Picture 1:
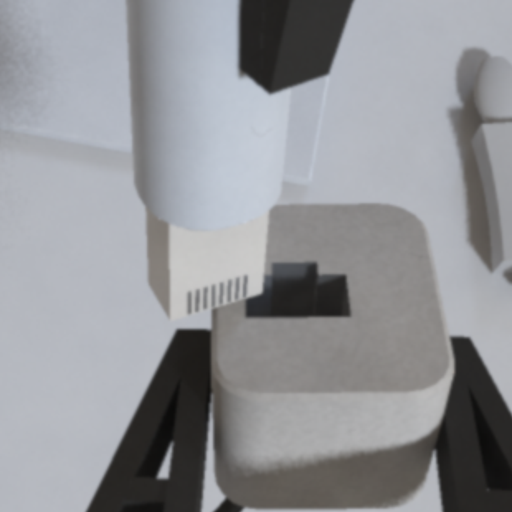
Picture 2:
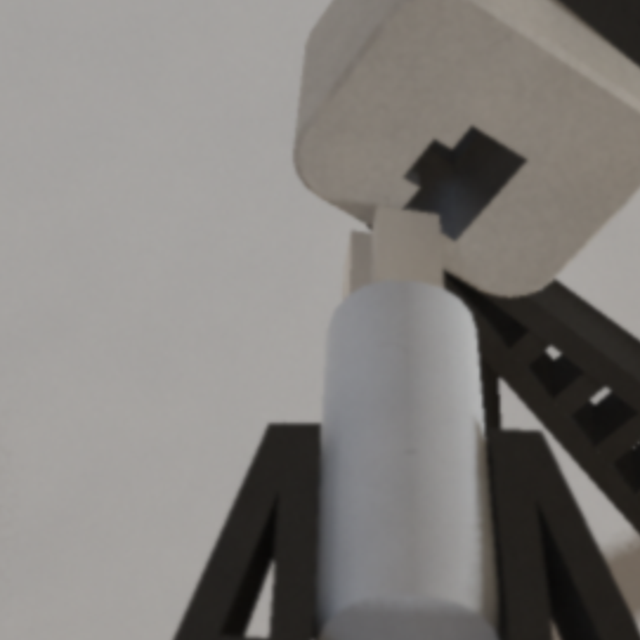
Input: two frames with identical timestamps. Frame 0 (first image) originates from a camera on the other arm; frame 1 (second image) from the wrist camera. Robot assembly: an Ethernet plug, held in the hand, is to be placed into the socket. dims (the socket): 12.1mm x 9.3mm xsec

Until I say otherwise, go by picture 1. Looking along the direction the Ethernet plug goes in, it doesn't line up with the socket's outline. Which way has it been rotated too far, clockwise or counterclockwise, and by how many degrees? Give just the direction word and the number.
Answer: counterclockwise 24.6

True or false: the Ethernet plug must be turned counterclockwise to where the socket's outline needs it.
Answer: False

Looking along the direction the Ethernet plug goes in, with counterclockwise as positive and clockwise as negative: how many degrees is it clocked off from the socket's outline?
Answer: 24.6°

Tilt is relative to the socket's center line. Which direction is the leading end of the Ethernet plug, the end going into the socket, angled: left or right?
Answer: left

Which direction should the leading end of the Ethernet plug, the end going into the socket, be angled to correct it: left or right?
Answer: right

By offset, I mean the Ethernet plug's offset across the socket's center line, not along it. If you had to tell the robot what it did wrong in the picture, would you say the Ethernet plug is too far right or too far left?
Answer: I'd say it's too far left.

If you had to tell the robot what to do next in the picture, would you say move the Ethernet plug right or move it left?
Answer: I'd say move it right.

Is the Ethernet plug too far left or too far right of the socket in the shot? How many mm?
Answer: Left, 11 mm
